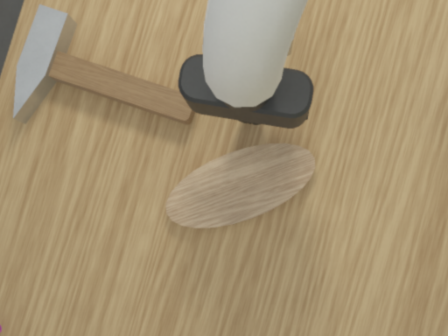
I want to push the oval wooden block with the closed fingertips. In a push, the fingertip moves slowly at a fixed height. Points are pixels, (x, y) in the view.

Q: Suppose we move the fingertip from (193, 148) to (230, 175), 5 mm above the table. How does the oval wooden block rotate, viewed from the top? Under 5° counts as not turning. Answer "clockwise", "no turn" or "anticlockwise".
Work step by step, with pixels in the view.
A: In the view, it goes mostly right.
The center of mass is at (241, 186).
The push's line passes through the center of mass.
Pushing right, through the center of mass, slides it with almost no turn.
Answer: no turn
